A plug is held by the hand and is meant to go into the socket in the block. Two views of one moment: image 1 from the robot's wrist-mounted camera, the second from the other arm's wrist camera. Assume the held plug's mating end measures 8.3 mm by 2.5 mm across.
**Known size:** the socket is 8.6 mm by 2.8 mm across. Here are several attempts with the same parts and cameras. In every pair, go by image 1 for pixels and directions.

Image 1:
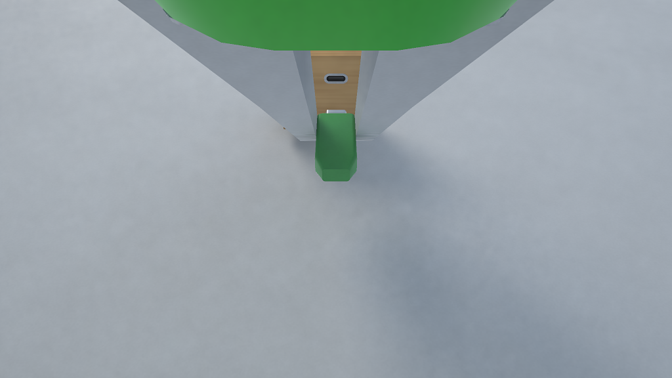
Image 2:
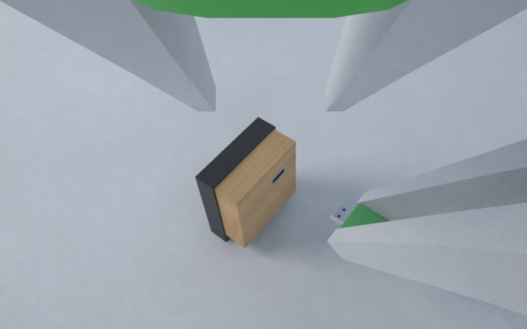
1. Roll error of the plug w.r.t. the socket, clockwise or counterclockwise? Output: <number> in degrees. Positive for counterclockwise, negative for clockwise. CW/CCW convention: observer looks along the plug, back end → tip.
0
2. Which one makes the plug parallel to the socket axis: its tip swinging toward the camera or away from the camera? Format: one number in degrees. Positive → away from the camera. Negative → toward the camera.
0
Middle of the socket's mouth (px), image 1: [335, 78]
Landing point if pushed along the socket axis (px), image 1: [335, 78]

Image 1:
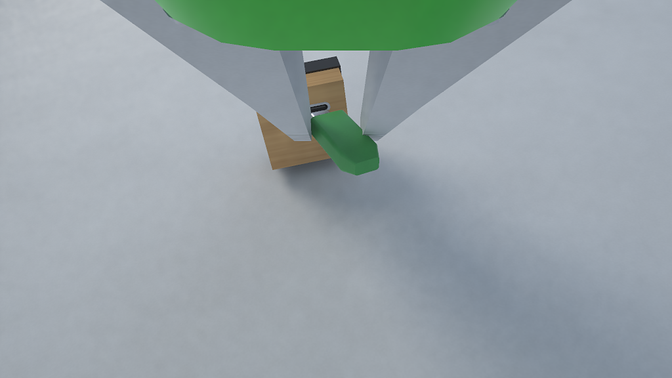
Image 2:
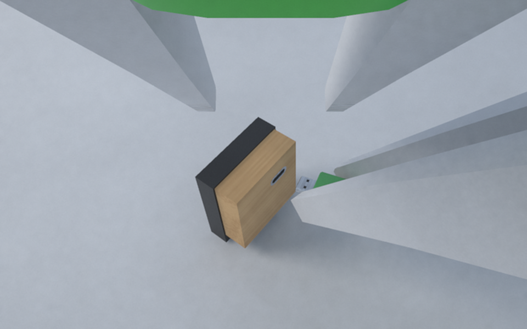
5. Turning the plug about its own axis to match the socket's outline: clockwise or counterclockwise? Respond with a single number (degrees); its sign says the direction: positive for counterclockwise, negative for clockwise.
7
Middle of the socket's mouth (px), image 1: [317, 108]
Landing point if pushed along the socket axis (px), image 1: [316, 100]
